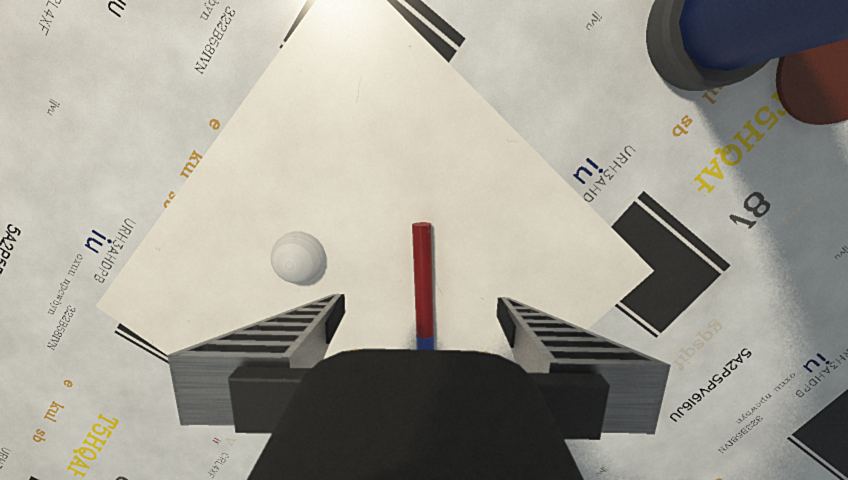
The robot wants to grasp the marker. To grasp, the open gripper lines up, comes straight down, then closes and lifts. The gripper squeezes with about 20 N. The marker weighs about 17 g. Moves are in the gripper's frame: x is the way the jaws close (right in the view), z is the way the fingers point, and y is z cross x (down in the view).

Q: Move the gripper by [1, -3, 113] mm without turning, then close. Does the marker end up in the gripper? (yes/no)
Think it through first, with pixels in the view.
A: Open fingertips: [379, 238] and [468, 240]
Their height above the table: 21 mm
Way in: clear.
Between the pads: nothing. They close 5 mm short of it.
Answer: no

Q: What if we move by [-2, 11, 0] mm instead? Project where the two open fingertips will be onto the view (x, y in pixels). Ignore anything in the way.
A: [341, 324] and [490, 327]

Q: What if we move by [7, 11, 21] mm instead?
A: [367, 305] and [500, 308]
